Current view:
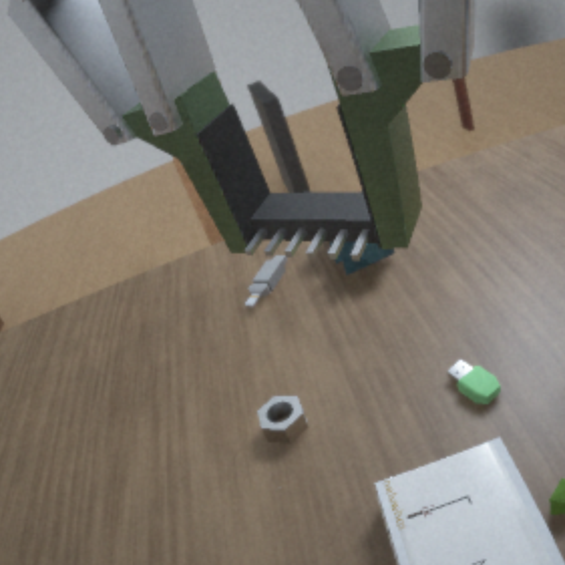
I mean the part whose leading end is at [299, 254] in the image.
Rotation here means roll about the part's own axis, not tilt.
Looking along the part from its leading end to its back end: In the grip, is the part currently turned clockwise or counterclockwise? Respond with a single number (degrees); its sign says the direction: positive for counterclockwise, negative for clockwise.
-4
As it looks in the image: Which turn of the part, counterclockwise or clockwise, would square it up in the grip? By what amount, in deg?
Counterclockwise, 4°
